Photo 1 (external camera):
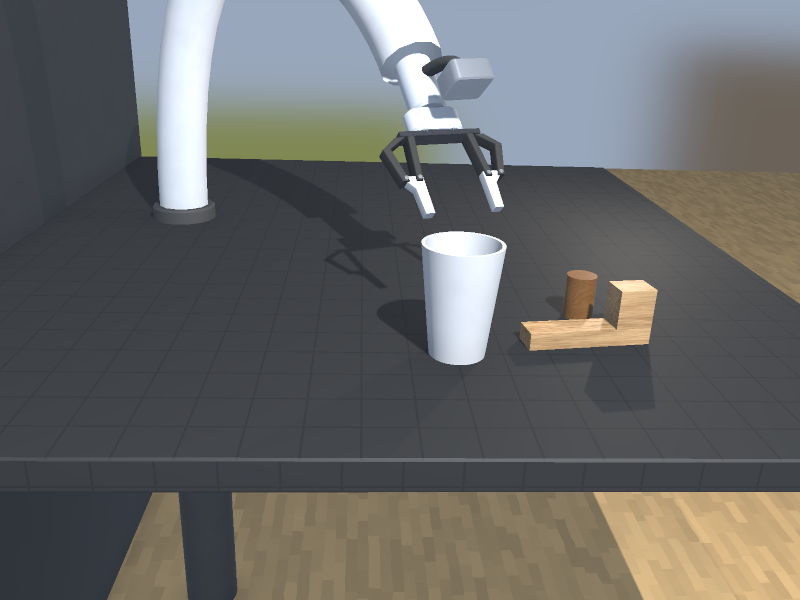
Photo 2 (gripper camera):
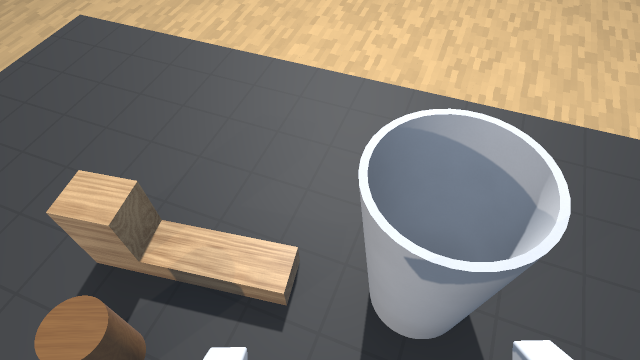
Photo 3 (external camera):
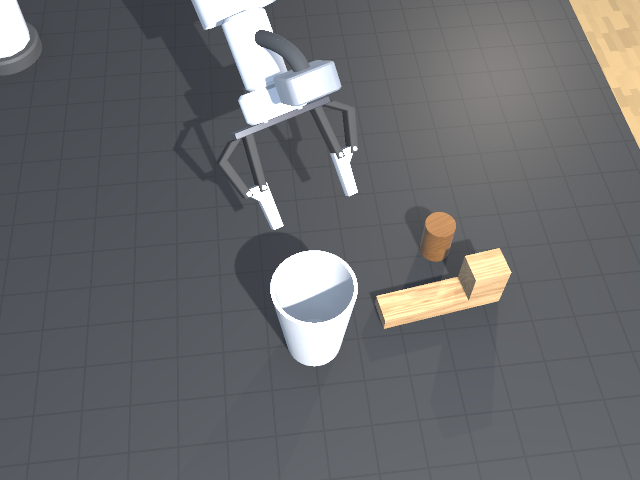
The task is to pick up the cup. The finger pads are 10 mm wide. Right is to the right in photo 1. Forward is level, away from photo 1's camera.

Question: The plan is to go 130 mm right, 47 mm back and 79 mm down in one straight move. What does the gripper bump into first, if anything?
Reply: The stepped block
